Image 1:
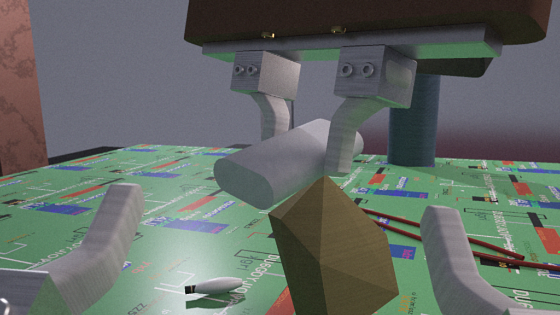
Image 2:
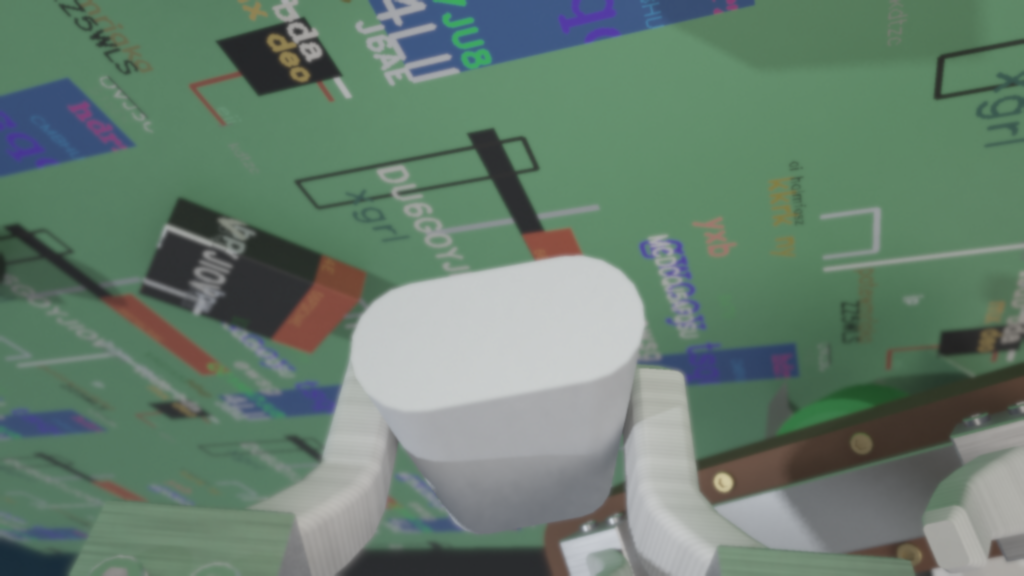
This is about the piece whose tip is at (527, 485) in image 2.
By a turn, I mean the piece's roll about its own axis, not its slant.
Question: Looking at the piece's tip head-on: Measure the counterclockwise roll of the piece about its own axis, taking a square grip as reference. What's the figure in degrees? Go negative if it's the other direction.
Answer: -14
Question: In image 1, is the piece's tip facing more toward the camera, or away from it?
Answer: Toward
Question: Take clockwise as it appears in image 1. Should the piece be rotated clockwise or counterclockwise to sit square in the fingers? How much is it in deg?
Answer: Counterclockwise, 14°
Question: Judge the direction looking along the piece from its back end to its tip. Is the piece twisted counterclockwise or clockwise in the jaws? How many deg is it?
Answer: Counterclockwise, 14°
